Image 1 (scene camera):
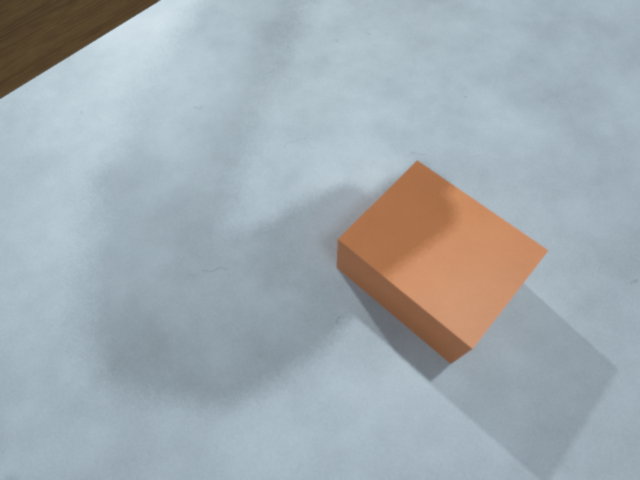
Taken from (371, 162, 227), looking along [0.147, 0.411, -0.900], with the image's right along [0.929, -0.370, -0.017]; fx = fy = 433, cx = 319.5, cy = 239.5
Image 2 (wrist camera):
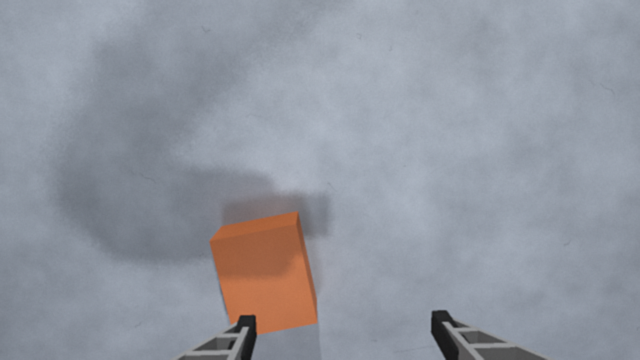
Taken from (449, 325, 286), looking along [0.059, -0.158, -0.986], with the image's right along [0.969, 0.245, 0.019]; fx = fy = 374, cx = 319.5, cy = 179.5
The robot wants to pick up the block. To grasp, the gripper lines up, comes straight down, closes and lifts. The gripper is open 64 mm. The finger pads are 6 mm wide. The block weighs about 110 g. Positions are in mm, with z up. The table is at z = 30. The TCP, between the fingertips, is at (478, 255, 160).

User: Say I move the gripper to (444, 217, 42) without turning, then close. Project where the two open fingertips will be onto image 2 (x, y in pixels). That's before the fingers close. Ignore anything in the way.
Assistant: (221, 271) and (314, 269)

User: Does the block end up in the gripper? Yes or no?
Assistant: Yes
